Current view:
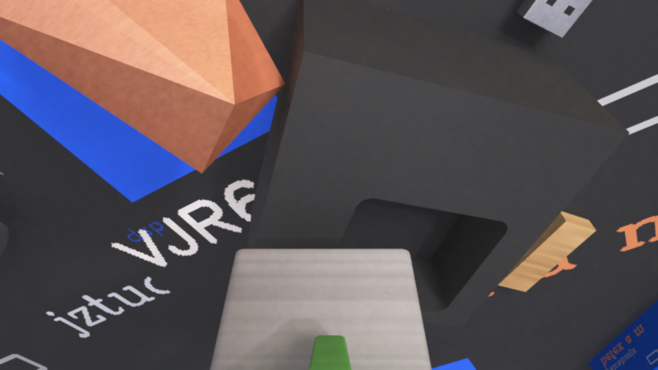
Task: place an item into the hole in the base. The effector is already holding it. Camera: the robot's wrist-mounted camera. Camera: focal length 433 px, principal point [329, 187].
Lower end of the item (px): [323, 298]
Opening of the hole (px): [407, 263]
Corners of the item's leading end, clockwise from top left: [240, 248], [405, 248], [390, 338], [258, 338]
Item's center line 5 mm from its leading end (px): [323, 318]
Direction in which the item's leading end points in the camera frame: [0.00, -0.64, 0.77]
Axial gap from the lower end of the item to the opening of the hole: 13 mm
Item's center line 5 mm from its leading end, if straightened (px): [324, 318]
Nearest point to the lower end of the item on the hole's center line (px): [418, 306]
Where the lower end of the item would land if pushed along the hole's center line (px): [321, 253]
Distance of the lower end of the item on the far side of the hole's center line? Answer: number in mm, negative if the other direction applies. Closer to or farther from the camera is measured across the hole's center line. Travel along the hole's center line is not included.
-8
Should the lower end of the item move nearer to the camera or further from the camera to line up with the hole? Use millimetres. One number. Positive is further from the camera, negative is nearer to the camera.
+8
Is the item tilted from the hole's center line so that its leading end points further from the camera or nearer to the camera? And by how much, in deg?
1° further
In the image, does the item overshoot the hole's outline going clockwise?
No.
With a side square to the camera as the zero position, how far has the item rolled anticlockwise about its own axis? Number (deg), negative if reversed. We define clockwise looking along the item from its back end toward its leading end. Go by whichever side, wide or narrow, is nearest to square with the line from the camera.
+1
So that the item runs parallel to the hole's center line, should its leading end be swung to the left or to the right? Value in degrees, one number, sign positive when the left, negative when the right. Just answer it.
+3
